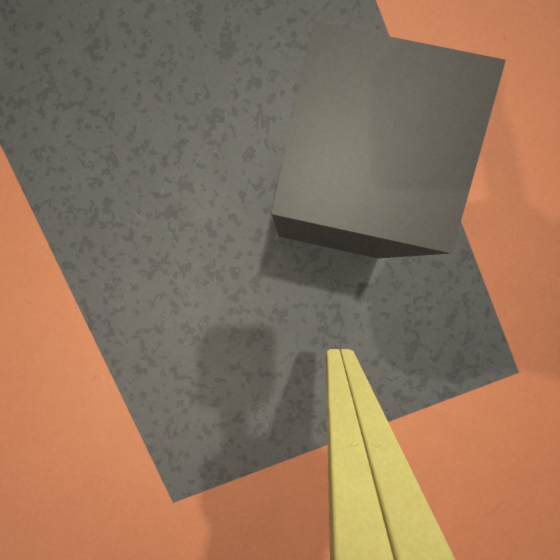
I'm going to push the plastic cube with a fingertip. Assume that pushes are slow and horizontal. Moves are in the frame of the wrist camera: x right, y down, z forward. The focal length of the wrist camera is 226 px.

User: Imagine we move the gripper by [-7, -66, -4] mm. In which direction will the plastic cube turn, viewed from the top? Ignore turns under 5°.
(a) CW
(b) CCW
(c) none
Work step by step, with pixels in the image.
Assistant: The push goes from [338, 353] to [323, 183].
In the image, it goes mostly up.
The center of mass is at [355, 176]. Projected to the push's height, it's at [369, 159].
The push's line passes left of the center of mass.
Pushing up, left of the center of mass, turns it clockwise.
Answer: a
